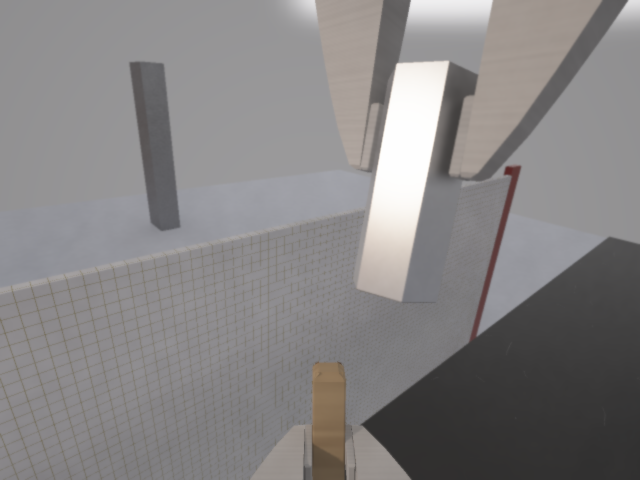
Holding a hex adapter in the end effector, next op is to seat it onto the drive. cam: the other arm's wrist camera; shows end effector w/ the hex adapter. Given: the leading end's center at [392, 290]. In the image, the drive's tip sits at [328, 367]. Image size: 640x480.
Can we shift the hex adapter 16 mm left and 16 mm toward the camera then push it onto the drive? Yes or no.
No. That move goes the wrong way. Swing the hex adapter's tail end 9 degrees left and 3 degrees toward the camera, pivoting on its leading end. Twist it 28 degrees clockwise, as seen from its tail end. Move the hex adapter 16 mm left and 16 mm away from the camera. Then slide it straight on.
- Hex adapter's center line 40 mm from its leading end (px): [426, 111]
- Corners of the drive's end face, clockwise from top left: [315, 360], [341, 360], [343, 373], [315, 373]
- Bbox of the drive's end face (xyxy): [315, 360, 343, 373]
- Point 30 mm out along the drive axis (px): [329, 266]
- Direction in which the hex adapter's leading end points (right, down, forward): [-0.16, 0.98, 0.14]
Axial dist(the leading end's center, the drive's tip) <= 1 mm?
No
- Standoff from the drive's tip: 28 mm
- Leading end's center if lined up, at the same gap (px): [329, 272]
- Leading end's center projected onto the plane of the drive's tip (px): [388, 403]
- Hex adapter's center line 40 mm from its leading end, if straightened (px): [399, 107]
